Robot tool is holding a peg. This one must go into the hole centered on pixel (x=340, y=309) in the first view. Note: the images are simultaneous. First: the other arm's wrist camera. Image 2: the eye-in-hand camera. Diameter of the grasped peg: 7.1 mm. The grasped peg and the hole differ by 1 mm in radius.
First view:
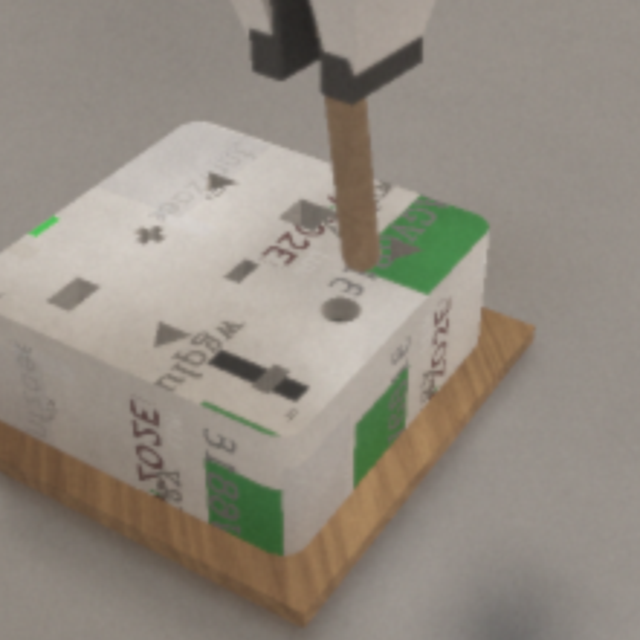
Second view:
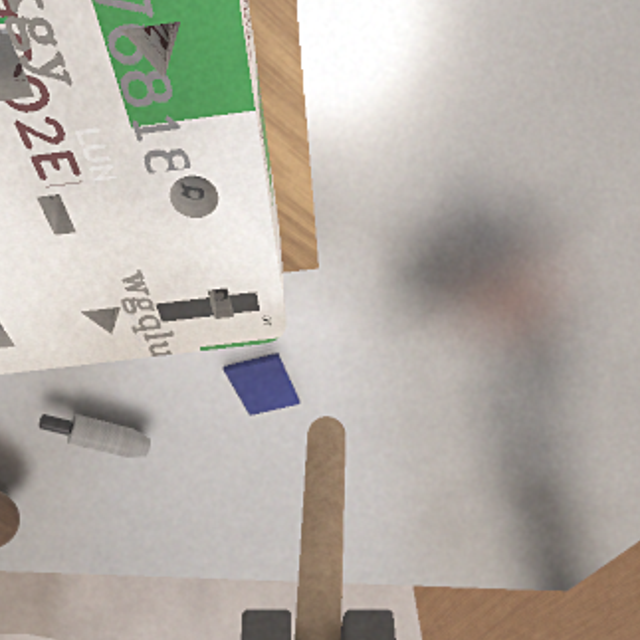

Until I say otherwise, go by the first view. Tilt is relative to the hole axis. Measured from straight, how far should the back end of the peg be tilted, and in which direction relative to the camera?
4.0°, toward the camera
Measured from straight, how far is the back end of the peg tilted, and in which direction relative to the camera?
4.0°, away from the camera
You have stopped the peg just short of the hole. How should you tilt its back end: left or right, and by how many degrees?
Right, 6.0°
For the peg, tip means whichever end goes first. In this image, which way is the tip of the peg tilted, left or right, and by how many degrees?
Right, 6.0 degrees
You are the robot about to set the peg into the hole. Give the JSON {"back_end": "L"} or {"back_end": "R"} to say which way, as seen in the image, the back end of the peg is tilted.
{"back_end": "L"}
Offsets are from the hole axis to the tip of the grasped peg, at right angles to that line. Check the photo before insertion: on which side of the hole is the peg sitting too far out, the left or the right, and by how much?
The right, 4 mm
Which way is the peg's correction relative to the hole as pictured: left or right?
Left
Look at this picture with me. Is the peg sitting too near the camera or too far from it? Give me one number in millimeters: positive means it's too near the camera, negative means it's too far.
+33 mm
